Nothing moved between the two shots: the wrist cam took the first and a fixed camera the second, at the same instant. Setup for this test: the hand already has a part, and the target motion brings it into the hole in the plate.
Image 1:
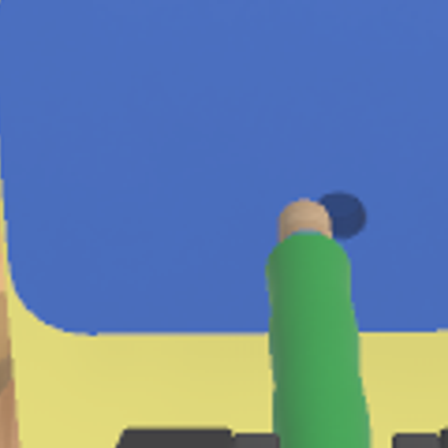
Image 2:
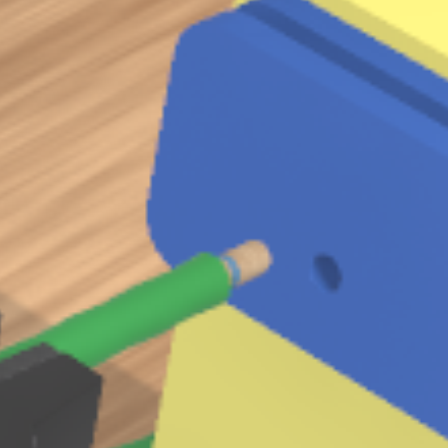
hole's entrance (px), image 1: (338, 218)
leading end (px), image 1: (304, 222)
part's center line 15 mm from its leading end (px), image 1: (312, 320)
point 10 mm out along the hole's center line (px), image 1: (341, 276)
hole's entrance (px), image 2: (325, 273)
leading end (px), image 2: (257, 256)
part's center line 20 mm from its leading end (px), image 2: (133, 316)
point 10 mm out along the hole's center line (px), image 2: (263, 302)
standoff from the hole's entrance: 9 mm
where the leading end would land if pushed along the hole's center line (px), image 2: (313, 231)
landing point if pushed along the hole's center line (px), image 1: (303, 172)
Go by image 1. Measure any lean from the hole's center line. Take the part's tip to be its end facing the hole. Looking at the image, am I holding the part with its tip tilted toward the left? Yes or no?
Yes
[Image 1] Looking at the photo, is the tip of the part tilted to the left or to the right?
To the left.
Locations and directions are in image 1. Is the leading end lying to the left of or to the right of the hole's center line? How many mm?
left, 3 mm
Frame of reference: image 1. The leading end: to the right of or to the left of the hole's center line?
left
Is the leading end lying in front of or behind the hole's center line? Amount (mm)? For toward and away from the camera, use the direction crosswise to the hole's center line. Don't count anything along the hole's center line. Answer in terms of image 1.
in front, 4 mm
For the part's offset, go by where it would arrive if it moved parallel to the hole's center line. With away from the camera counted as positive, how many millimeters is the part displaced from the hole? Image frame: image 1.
-4 mm
